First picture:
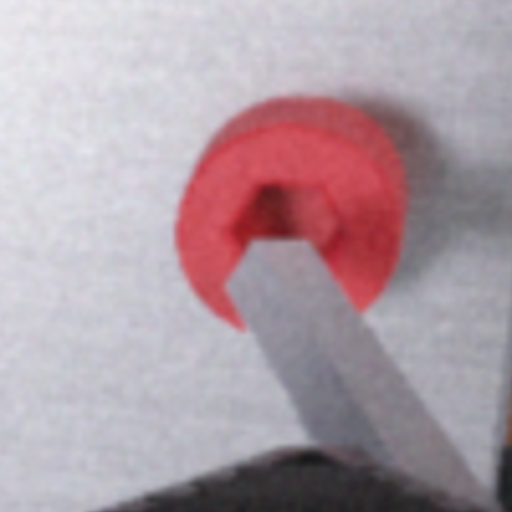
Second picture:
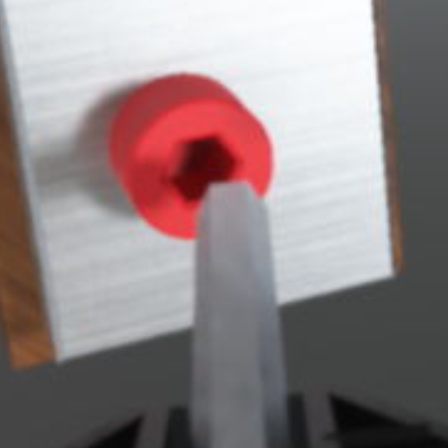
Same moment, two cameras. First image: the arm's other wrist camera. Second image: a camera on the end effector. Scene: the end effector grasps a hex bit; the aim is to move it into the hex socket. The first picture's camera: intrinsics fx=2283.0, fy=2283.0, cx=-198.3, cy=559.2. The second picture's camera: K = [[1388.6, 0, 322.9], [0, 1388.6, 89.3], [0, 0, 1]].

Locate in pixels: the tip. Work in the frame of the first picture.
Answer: [275, 283]
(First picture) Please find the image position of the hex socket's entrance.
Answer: [286, 235]
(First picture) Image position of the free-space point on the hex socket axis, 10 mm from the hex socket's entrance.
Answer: [273, 283]
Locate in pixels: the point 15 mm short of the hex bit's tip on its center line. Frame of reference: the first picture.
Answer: [330, 369]
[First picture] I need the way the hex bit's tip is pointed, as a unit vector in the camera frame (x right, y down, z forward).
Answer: [-0.01, -0.42, 0.91]
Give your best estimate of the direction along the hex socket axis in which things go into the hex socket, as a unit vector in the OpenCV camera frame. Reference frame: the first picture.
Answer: [0.26, -0.41, 0.87]
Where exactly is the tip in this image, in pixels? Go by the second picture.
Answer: [231, 209]
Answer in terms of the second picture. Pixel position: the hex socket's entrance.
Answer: [202, 171]
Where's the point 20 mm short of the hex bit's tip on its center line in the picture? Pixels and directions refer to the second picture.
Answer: [236, 324]
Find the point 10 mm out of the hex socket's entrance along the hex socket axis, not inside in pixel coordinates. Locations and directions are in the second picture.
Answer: [233, 210]
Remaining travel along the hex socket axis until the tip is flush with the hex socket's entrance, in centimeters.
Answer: 1.0 cm
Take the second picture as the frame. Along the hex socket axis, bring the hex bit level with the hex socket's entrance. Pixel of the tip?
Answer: [201, 170]
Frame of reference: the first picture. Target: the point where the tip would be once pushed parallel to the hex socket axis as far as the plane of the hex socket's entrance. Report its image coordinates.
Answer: [288, 236]
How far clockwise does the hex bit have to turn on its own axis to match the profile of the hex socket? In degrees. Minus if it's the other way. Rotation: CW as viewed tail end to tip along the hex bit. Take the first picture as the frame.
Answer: 0
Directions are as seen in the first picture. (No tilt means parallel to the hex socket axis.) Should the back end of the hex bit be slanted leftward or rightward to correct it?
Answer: It should be slanted leftward.
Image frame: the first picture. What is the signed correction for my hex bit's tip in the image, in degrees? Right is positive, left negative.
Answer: 15°
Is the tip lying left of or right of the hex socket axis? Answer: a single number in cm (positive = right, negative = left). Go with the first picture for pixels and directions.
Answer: 0.0
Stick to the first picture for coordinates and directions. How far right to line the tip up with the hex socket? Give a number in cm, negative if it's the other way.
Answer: 0.0
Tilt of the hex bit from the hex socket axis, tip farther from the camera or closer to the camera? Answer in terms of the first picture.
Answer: Farther
